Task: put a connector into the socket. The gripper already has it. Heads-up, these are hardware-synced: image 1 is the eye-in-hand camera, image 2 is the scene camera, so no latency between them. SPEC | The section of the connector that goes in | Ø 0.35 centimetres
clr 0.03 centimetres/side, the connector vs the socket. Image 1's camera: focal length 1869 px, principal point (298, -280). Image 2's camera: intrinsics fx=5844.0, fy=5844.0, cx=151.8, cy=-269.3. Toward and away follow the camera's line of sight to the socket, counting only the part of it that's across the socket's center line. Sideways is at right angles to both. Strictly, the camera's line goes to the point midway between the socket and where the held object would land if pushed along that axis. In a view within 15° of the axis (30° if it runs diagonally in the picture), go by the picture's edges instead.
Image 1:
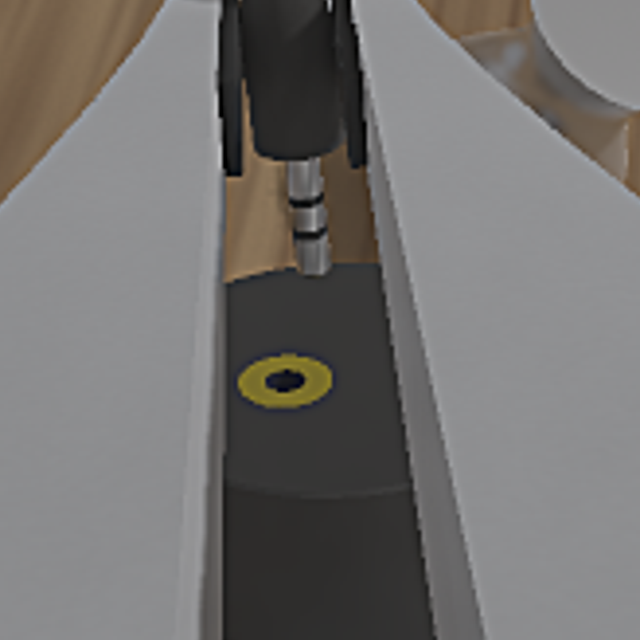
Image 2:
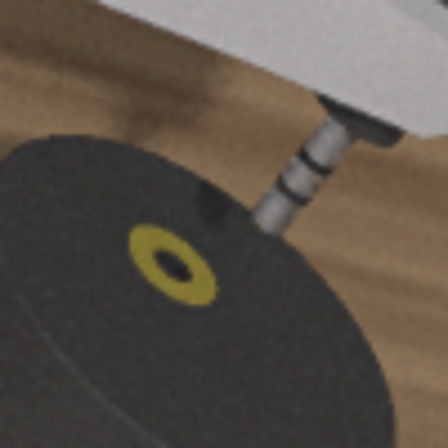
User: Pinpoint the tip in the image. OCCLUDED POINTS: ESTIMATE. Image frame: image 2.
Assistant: (264, 226)
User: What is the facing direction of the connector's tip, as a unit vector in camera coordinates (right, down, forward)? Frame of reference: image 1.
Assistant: [0.11, 0.97, 0.20]
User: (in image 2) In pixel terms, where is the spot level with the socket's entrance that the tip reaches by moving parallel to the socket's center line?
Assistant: (199, 303)
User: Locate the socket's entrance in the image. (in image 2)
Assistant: (172, 265)
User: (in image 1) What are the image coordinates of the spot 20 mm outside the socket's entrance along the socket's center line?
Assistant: (276, 193)
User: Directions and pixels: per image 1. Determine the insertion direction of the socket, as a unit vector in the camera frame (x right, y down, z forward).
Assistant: [0.05, 0.98, 0.19]
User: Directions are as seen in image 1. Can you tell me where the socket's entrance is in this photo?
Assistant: (285, 381)
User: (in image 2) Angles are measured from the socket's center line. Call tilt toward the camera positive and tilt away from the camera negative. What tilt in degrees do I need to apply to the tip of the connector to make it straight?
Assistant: -3.4°
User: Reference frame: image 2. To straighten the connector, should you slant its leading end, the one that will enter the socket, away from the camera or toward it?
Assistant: away
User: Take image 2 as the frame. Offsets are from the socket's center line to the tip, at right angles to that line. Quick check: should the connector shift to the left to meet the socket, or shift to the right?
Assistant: It should shift to the left.
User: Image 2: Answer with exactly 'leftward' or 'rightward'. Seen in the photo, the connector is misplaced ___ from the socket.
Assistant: rightward
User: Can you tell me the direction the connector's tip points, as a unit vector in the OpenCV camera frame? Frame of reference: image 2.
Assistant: [-0.56, 0.74, 0.37]
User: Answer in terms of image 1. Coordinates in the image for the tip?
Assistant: (314, 271)
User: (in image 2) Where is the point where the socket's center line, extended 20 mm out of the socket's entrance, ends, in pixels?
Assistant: (301, 111)
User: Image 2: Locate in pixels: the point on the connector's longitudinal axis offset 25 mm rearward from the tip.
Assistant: (428, 19)
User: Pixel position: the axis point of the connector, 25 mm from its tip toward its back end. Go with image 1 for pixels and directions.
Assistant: (286, 36)
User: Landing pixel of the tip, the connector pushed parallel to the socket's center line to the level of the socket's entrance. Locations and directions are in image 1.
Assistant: (318, 364)
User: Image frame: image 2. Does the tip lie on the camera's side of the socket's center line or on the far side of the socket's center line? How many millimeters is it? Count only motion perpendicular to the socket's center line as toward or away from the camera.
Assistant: camera's side, 2 mm
